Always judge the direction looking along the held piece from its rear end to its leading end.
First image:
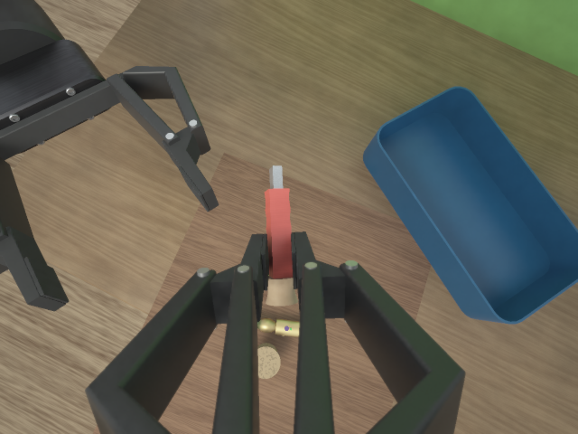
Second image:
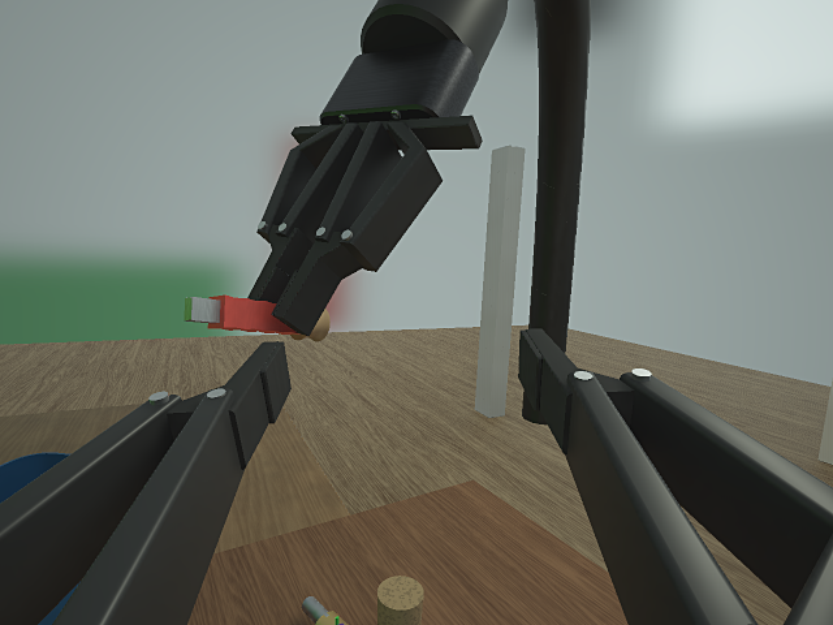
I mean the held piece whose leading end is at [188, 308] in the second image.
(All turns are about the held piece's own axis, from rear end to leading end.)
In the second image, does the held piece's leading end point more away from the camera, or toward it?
Toward

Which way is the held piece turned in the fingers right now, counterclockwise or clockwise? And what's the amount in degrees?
14 degrees clockwise
